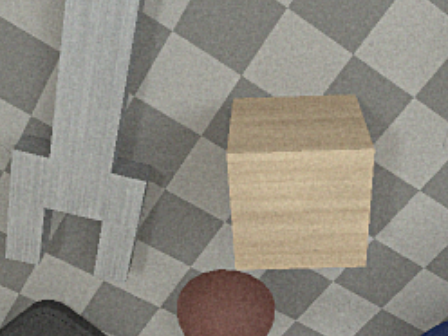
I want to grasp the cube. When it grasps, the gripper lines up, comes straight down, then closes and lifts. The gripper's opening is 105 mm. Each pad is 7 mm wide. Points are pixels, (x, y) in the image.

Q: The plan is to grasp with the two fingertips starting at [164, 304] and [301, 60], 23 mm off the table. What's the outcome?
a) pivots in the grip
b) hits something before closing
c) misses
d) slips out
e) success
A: d
